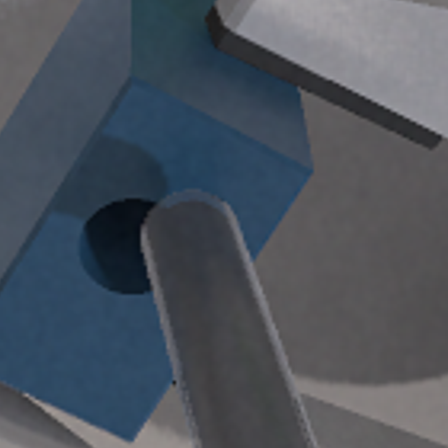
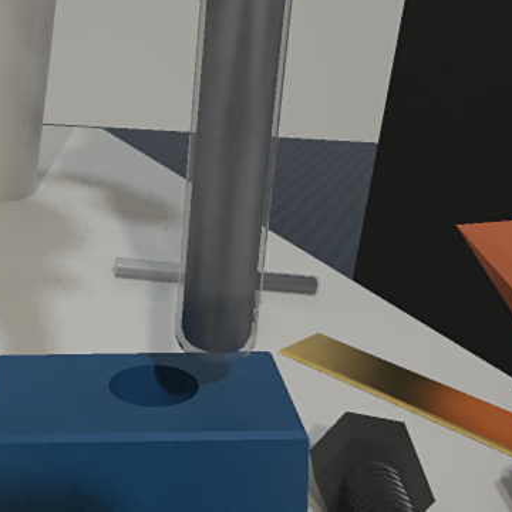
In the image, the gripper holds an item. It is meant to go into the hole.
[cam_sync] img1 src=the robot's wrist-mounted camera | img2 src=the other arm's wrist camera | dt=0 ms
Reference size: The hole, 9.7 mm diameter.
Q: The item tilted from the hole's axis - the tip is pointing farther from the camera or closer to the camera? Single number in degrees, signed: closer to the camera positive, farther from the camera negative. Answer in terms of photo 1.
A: 0

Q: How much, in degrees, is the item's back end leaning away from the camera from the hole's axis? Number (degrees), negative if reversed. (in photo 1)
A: 0

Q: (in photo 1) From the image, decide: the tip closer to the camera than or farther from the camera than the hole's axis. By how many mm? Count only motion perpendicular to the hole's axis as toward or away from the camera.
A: 4 mm closer

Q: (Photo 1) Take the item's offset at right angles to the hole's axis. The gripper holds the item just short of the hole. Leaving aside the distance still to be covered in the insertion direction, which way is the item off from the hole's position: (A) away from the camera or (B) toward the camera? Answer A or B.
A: B

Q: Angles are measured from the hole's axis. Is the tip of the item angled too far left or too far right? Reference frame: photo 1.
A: Too far left

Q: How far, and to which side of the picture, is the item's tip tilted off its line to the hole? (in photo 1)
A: 7° to the left
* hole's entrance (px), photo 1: [132, 247]
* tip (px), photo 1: [188, 230]
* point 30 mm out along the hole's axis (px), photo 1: [129, 436]
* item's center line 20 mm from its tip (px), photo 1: [224, 349]
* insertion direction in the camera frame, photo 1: [-0.10, -0.34, 0.94]
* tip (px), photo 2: [214, 343]
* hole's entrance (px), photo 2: [153, 384]
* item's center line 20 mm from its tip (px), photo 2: [231, 160]
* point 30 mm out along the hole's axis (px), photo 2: [151, 108]
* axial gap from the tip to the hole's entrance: 5 mm
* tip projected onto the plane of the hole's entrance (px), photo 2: [214, 392]
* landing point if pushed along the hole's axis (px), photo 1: [187, 201]

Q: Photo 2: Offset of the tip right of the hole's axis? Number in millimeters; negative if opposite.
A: 6

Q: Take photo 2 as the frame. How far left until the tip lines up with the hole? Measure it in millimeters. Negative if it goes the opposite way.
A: 6
